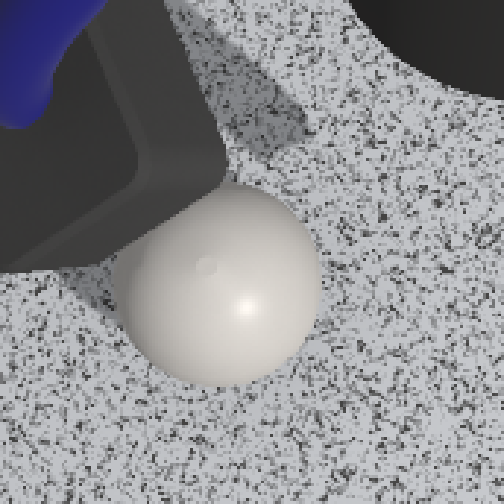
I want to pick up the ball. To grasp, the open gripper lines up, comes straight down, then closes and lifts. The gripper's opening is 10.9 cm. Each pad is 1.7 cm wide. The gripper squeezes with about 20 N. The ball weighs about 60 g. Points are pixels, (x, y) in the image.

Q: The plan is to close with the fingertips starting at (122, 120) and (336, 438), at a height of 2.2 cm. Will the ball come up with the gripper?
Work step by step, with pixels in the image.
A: Way in: clear.
The fingers overlap it by 3.5 cm from their tips.
Width at the pads: 5.7 cm
Once gripped, the pads press on it head-on.
Weight: about 60 g
Center of mass: (218, 283), 0.3 cm horizontally from the middle of where it's gripped
The pads can hold that.
Answer: Yes
